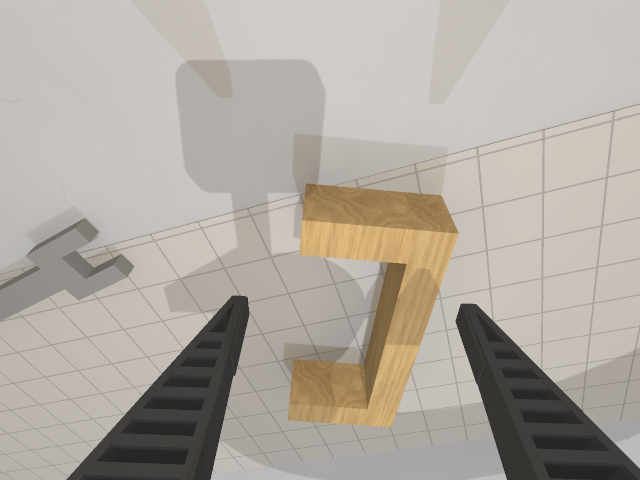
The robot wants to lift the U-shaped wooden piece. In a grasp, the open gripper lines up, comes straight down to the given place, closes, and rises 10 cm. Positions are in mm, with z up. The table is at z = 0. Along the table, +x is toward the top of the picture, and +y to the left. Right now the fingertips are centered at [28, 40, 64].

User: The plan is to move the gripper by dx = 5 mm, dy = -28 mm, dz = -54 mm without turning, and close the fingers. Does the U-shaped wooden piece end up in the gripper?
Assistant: No
